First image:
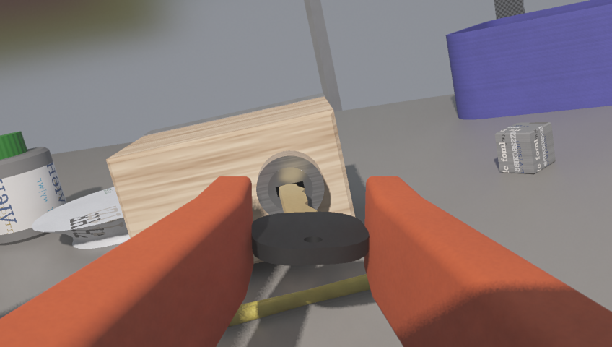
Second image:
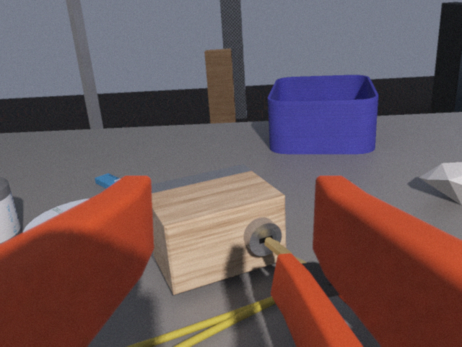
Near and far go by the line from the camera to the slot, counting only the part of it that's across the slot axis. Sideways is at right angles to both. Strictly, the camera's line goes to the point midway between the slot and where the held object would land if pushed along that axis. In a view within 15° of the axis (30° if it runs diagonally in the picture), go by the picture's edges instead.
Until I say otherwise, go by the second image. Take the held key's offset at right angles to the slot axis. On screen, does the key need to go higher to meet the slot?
No
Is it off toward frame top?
Yes
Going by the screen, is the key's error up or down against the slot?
The error is up on the screen.
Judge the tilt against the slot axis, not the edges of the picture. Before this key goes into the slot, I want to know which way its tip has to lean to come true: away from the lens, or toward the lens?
Away from the lens
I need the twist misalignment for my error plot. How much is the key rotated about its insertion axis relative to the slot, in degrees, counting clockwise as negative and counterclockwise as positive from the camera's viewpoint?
-12°
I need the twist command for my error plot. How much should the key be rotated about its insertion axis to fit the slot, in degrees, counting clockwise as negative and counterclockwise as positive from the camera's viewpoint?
12°
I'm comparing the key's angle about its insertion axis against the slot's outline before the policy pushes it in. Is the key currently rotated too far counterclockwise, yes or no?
No.
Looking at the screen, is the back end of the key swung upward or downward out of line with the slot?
upward
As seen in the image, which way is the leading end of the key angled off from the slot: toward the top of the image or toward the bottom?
bottom
